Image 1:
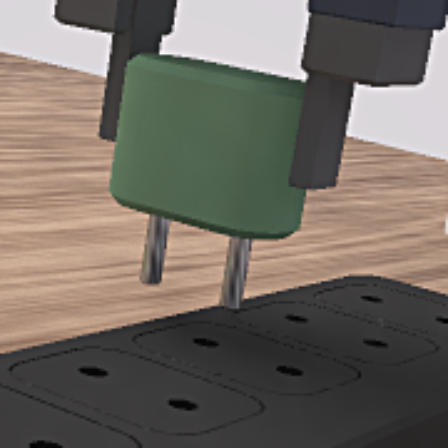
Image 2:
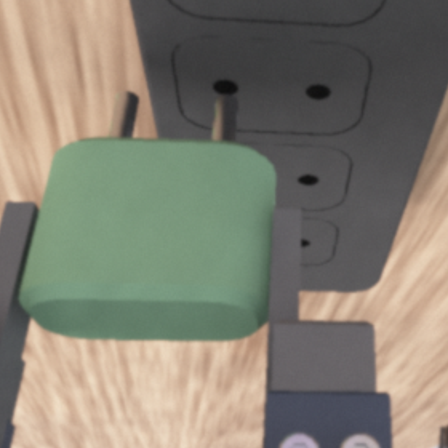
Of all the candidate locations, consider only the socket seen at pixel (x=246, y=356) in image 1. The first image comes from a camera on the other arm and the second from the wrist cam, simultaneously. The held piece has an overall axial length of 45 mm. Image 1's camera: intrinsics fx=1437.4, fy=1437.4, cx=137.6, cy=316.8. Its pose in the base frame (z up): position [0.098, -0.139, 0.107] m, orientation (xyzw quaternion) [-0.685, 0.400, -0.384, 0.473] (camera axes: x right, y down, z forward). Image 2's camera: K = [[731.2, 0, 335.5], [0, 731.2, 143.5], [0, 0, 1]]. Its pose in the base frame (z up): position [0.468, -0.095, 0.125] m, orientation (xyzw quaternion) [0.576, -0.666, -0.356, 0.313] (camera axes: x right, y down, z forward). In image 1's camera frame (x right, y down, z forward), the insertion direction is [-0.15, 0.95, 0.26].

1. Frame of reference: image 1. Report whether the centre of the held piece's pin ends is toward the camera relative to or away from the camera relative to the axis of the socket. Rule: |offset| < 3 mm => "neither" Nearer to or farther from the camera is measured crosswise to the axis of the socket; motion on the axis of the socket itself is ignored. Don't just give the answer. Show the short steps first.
Image 1: tip at [189, 295], socket at [246, 356]
Image 2: tip at [178, 97], socket at [272, 89]
Let g be the gap along the axis, d the offset away from image 1's camera, and s the offset to the right in image 1
s ≈ -13.0 mm
In image 1 it looks 9.9 mm out along the axis: 0.96 g + 0.27 d + 0.01 s = 9.9
In image 2 it looks 2.5 mm out along the axis: 0.79 g - 0.52 d - 0.32 s = 2.5
Solving: g = 6.7 mm, d = 13.4 mm
So: Away
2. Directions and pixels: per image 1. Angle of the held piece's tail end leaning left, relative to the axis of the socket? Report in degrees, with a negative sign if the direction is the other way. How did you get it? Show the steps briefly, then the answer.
Tip at [189, 295]
30 mm back along its center line: [213, 146]
If it were straight, that would be at [213, 146]
The difference has a component of 0.0 px right
At about 5.19 px/mm, that's 0.0 / 5.19 = 0.0 mm
Its tail end leans asin(0.0 / 30) = 0° that way
So: 0
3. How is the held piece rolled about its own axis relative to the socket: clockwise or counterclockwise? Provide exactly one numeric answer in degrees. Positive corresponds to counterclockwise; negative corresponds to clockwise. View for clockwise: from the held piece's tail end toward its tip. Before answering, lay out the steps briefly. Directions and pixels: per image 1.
Across its tip, its midline runs from [141, 280] to [238, 310]
Matched to the socket, that would run from [142, 280] to [238, 310]
So it's rolled about 1° counterclockwise
So: 1
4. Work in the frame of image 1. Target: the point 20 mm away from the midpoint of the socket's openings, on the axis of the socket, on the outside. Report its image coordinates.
[264, 254]
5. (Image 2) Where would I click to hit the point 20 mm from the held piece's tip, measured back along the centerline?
[165, 187]
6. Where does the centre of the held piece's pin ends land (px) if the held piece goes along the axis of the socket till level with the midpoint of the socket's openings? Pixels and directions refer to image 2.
[181, 70]
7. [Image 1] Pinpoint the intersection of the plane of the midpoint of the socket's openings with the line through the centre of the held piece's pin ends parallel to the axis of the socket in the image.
[183, 327]
